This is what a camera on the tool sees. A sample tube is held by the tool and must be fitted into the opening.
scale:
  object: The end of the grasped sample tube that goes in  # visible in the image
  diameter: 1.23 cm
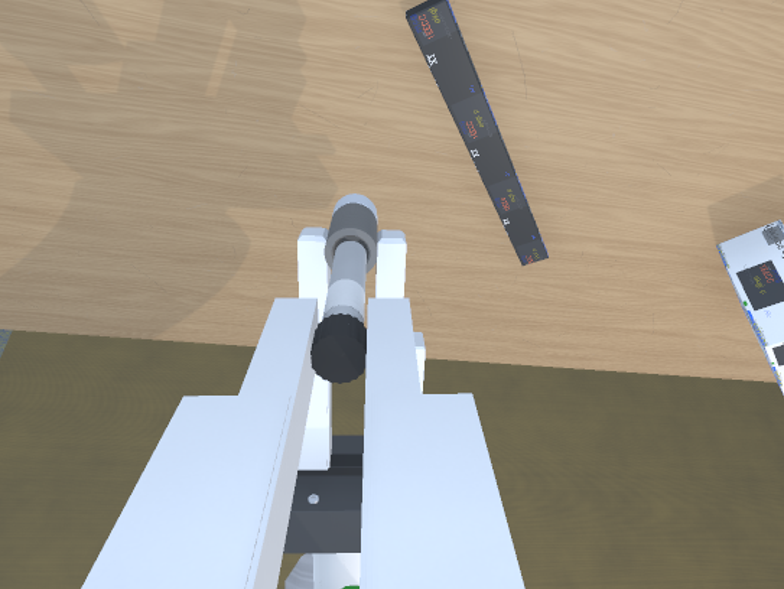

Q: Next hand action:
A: It's lined up and straight, so guide it straight in.
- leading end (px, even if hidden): [350, 254]
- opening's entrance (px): [350, 253]
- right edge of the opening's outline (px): [368, 255]
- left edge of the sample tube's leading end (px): [336, 253]
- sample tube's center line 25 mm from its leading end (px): [347, 280]
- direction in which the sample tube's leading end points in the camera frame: [-0.05, -0.46, 0.89]
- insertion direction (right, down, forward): [-0.05, -0.46, 0.89]
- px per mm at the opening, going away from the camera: 2.4
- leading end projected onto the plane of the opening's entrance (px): [351, 253]
